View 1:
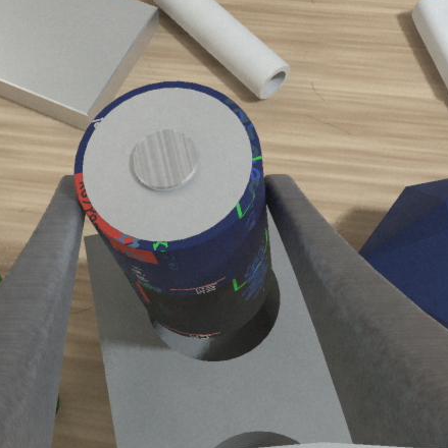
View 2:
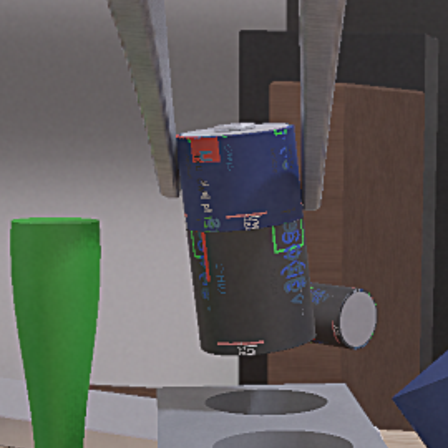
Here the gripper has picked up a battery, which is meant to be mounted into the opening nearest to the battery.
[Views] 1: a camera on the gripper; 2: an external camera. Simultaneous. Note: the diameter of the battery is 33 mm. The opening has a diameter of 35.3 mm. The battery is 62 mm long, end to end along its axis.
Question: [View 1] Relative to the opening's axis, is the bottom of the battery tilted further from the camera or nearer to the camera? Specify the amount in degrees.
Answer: further, 4°
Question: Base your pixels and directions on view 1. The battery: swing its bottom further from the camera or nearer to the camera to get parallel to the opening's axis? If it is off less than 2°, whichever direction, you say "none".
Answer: nearer
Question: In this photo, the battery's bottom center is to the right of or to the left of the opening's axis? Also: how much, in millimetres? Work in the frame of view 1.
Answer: left, 2.3 mm
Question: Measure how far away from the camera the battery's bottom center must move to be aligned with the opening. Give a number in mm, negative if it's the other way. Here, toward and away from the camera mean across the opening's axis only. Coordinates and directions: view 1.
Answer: 0.6
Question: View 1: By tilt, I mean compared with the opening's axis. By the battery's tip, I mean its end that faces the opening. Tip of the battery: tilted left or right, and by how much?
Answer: Right by 6°
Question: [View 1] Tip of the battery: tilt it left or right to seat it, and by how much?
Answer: Left by 6°
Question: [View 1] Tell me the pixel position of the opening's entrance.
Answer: [212, 295]
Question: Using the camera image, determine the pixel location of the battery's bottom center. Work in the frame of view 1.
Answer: [203, 271]
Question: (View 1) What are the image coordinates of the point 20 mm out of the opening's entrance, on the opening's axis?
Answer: [212, 265]
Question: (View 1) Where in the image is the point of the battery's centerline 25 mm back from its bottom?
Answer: [191, 235]
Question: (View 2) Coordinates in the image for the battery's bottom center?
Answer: [258, 341]
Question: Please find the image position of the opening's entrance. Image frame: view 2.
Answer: [266, 401]
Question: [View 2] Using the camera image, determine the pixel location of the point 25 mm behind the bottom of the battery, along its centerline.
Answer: [249, 256]
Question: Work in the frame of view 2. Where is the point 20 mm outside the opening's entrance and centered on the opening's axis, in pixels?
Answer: [266, 333]
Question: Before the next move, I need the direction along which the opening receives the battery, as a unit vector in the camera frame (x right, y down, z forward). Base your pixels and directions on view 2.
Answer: [-0.02, 0.99, 0.13]
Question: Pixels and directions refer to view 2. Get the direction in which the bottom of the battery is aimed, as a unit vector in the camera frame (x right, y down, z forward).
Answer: [0.08, 0.98, 0.21]
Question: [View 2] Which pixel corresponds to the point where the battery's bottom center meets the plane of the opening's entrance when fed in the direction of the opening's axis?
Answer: [258, 401]
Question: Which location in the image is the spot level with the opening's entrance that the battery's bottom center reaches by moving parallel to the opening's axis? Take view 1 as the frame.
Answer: [203, 297]
